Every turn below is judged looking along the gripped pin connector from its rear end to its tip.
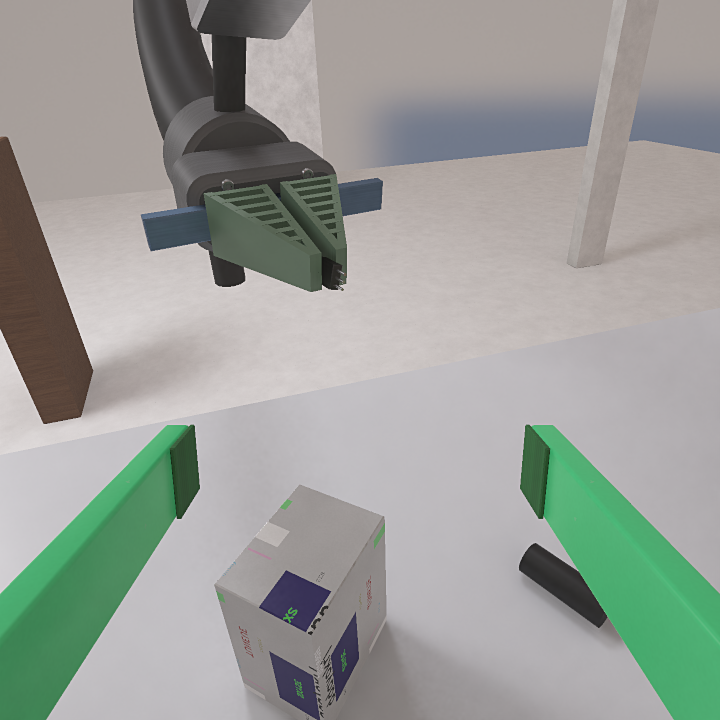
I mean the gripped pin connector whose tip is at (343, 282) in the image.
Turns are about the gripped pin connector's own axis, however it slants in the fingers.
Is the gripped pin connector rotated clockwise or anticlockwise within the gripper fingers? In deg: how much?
anticlockwise, 17°
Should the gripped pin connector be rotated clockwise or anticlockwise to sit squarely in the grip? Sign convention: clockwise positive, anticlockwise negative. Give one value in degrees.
17
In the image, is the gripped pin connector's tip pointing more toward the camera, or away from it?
toward
